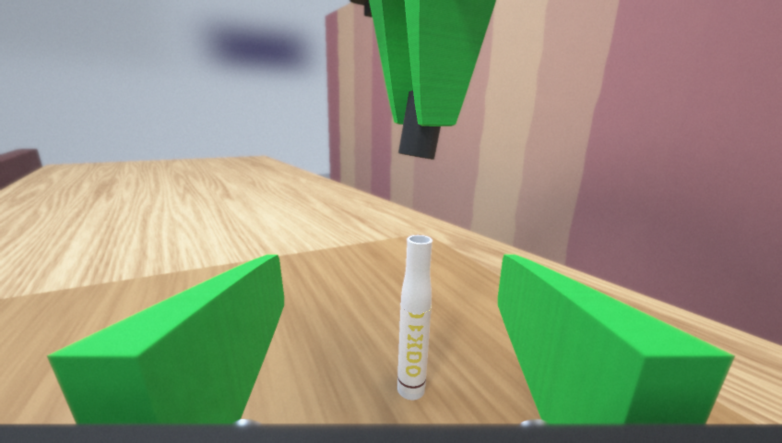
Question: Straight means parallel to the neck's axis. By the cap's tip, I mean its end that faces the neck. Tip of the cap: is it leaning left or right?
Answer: Left.
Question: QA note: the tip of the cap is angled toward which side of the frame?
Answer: Left
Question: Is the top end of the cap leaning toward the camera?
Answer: No
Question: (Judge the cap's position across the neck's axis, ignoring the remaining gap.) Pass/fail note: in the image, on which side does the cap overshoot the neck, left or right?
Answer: Left
